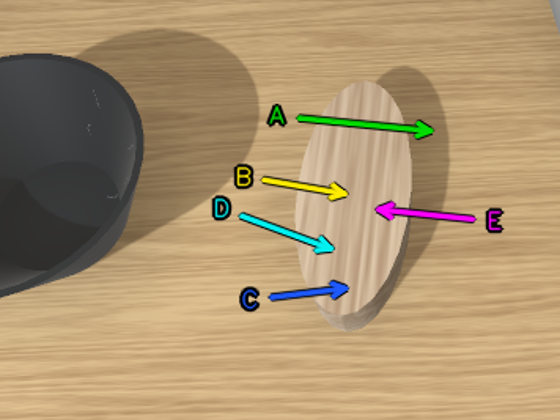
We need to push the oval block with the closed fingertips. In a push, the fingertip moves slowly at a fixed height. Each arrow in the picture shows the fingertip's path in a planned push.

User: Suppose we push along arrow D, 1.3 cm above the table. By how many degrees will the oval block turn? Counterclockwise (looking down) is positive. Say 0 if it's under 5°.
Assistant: 26
